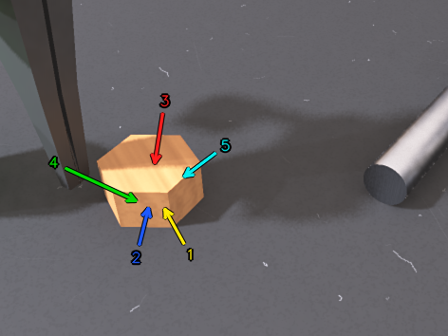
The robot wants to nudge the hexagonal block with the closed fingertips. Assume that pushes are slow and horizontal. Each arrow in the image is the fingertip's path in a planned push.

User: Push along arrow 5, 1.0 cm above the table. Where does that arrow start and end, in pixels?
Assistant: From (215, 153) to (184, 176)

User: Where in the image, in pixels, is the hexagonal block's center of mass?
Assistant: (151, 179)

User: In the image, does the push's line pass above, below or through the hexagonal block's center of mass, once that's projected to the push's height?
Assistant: Below it

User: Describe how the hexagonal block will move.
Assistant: It slides, and turns clockwise by about 10° (seen from above).
